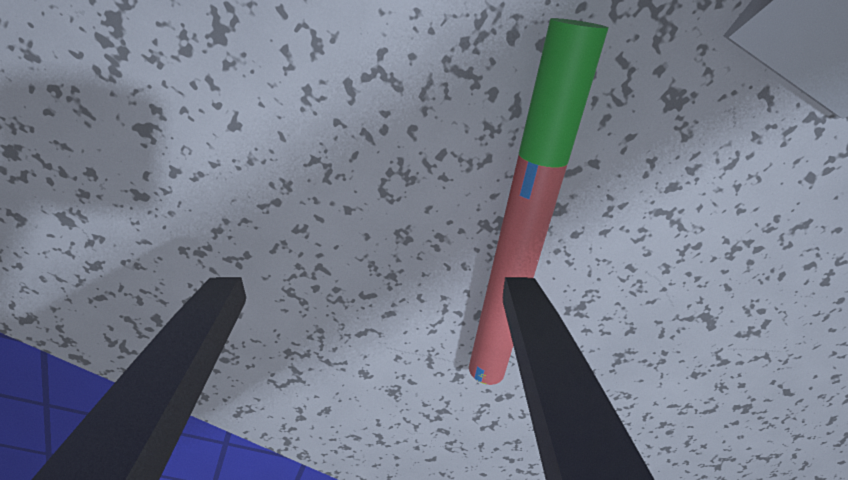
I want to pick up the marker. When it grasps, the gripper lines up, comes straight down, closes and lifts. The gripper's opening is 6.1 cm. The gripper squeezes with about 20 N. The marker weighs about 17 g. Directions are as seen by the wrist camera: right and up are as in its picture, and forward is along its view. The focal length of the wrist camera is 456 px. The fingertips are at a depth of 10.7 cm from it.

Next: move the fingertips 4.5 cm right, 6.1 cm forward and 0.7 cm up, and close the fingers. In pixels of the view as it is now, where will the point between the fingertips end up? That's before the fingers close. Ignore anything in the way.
(514, 249)

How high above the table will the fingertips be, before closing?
0.7 cm

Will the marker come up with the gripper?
Yes.

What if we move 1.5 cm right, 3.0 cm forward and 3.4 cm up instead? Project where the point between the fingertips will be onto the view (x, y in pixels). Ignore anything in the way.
(435, 163)

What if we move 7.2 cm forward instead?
(394, 268)

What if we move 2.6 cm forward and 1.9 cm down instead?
(384, 343)

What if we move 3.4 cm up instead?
(374, 141)

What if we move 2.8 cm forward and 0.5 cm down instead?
(384, 292)

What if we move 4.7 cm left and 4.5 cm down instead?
(173, 479)
